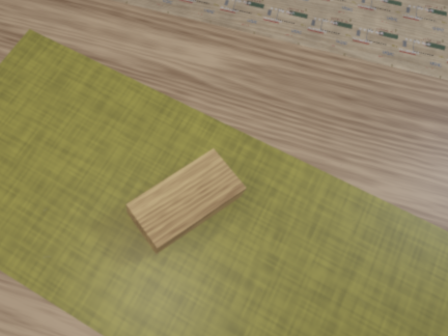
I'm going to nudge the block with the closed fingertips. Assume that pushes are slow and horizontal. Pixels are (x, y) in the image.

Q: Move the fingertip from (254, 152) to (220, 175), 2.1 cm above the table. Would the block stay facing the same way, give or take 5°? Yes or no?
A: Yes
